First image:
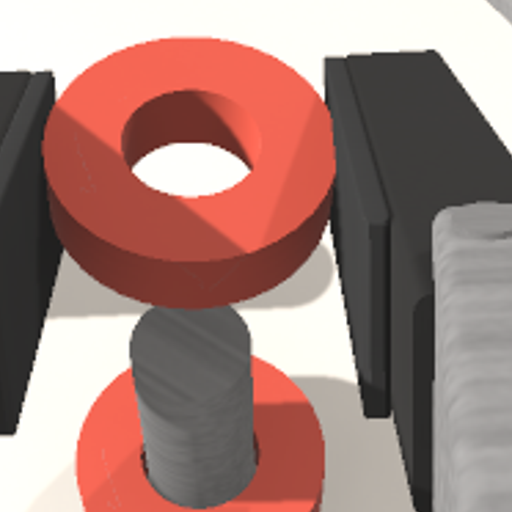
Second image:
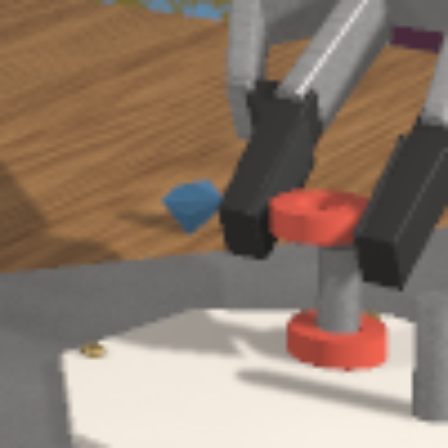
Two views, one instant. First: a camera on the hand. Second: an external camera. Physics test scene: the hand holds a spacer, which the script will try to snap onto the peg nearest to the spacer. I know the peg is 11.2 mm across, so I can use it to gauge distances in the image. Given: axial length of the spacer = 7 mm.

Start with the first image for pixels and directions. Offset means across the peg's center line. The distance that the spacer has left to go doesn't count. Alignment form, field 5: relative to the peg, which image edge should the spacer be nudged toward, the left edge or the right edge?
Left edge

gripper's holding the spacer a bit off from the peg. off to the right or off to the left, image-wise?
to the right

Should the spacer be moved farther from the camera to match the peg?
No

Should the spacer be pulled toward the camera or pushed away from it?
pulled

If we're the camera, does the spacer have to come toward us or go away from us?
toward us

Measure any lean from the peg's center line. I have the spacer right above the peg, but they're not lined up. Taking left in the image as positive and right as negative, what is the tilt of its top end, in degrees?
-3°
